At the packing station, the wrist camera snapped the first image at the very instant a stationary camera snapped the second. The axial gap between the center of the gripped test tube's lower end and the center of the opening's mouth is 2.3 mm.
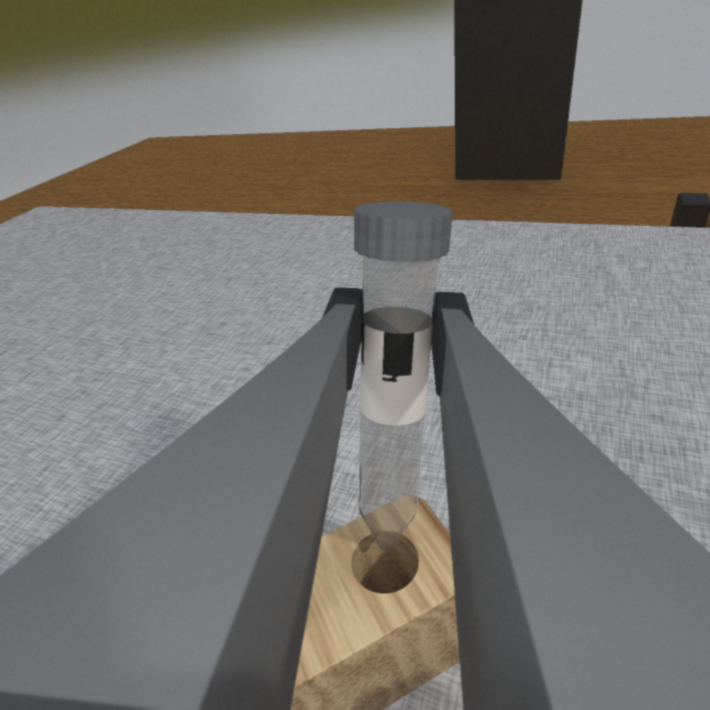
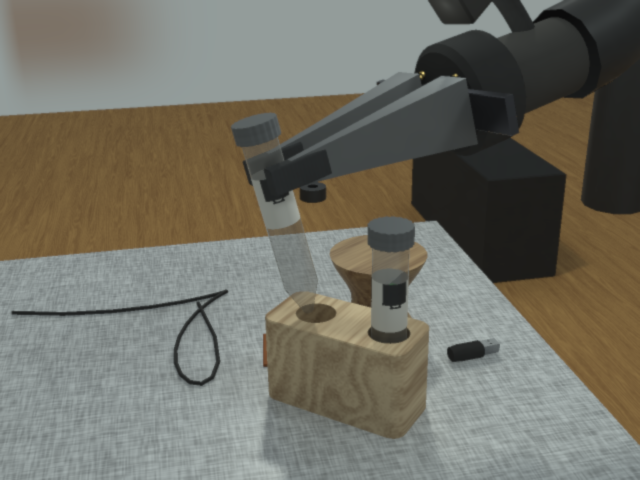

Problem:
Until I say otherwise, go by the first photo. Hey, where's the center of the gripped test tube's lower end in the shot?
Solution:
x=385, y=545
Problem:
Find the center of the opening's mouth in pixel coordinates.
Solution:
x=384, y=560
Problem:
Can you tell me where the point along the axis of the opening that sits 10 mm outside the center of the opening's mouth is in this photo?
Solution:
x=382, y=544
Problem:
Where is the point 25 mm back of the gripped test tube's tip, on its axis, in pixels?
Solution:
x=388, y=491
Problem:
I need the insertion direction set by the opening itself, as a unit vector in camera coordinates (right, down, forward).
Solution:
[0.13, 0.79, 0.59]
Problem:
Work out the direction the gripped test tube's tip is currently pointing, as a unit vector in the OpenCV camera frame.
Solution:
[-0.01, 0.90, 0.44]
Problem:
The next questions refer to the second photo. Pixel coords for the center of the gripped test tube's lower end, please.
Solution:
x=308, y=311
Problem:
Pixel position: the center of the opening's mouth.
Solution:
x=316, y=313
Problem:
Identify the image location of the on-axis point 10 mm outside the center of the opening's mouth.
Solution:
x=315, y=298
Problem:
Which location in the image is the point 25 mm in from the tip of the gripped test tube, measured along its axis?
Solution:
x=298, y=274
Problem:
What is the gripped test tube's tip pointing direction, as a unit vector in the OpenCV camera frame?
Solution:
[0.25, 0.89, 0.37]
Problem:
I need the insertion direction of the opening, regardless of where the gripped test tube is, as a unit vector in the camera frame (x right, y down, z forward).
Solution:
[0.02, 0.92, 0.40]
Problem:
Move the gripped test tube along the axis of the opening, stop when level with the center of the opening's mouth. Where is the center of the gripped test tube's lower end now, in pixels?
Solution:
x=309, y=314
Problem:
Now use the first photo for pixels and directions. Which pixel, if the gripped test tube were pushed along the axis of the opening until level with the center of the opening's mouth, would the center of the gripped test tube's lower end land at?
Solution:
x=386, y=548
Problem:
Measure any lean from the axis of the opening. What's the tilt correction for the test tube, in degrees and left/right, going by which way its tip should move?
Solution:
9° right
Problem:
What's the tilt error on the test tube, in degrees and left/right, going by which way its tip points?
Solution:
9° left
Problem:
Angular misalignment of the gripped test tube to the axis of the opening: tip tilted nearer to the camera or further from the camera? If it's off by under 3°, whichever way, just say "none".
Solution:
Nearer
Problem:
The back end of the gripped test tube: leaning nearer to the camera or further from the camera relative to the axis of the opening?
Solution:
Further
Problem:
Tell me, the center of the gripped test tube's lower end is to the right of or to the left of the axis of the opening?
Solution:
Right
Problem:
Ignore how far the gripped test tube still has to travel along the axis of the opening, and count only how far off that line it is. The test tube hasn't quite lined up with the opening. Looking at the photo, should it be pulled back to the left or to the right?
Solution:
It should be pulled back to the left.
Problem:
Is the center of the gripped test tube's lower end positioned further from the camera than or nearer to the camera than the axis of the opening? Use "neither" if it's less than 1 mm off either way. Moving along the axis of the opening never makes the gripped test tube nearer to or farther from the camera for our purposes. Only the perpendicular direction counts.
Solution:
Further
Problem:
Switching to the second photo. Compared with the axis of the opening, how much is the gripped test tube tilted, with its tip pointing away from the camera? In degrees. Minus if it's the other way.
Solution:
-1
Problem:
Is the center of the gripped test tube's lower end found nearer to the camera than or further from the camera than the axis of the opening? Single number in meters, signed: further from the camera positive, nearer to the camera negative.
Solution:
-0.002
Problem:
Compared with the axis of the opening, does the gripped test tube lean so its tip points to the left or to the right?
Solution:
Right
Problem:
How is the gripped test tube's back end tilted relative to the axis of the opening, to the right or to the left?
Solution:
Left
